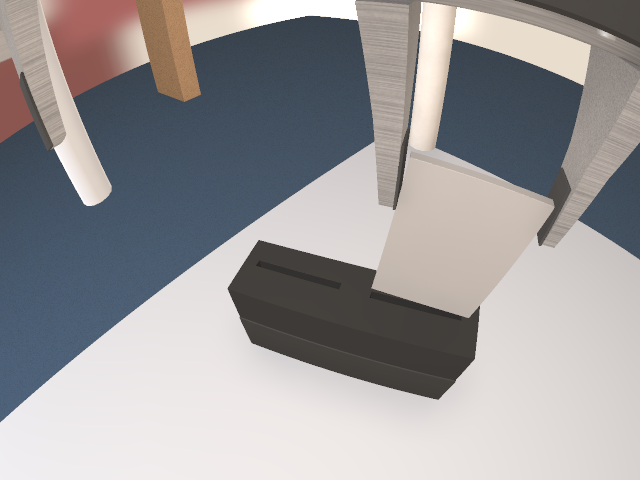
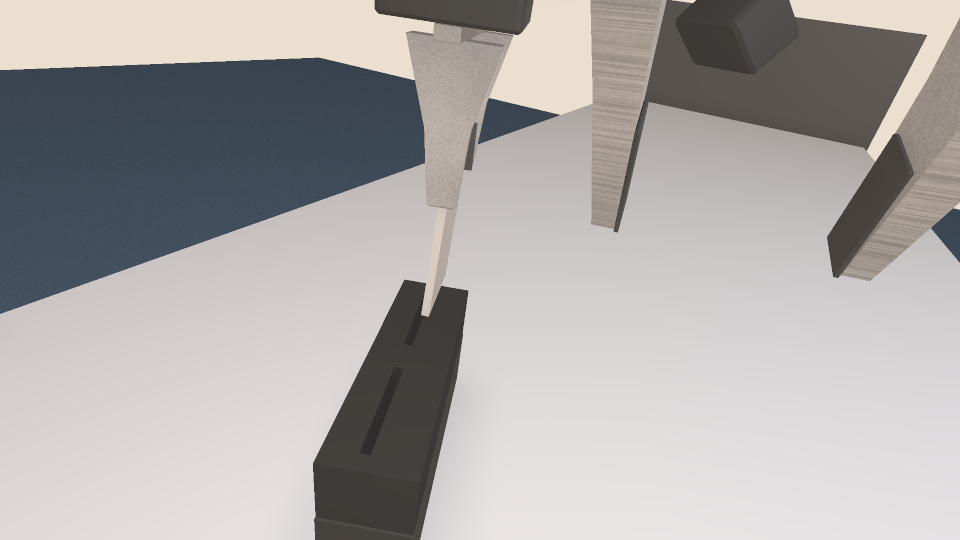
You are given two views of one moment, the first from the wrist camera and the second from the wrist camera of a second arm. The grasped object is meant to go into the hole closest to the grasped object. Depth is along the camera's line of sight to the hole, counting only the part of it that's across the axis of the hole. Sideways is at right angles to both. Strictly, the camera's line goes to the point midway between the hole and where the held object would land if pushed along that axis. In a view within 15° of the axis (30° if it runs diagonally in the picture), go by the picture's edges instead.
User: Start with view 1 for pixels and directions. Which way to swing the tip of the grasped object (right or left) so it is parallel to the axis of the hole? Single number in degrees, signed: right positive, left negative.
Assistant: 6

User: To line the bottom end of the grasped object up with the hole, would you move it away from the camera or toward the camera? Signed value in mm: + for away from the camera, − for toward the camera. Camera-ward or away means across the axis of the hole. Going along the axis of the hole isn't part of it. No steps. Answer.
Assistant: 8

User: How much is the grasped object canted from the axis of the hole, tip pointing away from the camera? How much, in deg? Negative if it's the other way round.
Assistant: 2
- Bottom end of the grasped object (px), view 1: [421, 300]
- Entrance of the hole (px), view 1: [416, 306]
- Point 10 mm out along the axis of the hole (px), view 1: [420, 296]
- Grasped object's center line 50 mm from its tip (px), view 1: [454, 243]
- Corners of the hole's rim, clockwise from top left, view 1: [371, 291], [462, 313], [461, 320], [369, 297]
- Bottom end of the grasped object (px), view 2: [434, 293]
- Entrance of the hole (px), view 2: [419, 316]
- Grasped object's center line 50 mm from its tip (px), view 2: [447, 214]
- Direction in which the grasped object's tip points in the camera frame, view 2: [-0.19, 0.89, 0.41]
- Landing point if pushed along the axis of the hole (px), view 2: [431, 318]
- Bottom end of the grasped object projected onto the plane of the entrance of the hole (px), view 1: [415, 317]
